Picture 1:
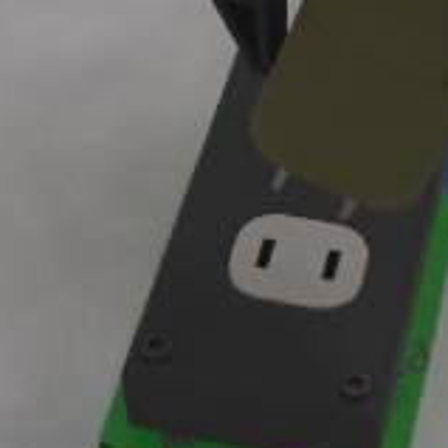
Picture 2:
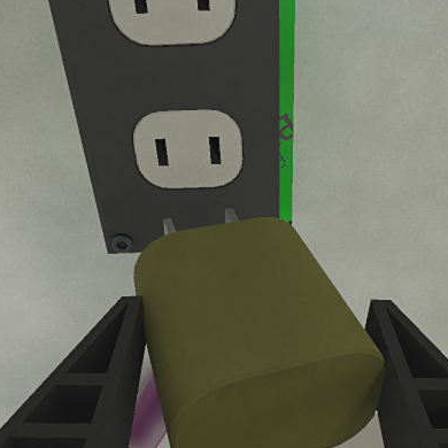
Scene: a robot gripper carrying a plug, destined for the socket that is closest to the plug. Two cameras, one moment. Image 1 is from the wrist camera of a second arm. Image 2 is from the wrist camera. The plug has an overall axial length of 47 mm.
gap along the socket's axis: 25 mm

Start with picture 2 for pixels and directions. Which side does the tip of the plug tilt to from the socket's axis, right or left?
left

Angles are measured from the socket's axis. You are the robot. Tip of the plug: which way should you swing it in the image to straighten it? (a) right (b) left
a
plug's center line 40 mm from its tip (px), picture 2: [265, 377]

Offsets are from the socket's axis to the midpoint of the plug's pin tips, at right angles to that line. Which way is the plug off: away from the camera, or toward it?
away

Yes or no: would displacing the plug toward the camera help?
Yes
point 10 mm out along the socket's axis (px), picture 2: [184, 172]
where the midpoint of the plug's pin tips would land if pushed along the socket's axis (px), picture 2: [205, 166]
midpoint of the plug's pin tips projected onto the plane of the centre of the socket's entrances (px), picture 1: [313, 279]
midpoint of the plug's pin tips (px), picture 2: [198, 225]
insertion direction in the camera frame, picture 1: [0.03, 0.61, 0.80]
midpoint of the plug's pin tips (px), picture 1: [313, 192]
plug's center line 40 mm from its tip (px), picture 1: [391, 47]

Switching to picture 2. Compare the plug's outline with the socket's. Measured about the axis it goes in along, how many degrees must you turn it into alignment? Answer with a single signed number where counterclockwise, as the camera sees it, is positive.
+3.4 degrees

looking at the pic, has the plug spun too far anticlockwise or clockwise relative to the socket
clockwise
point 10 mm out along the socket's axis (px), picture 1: [297, 225]
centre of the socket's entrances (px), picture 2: [188, 151]
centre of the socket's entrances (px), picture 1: [298, 259]
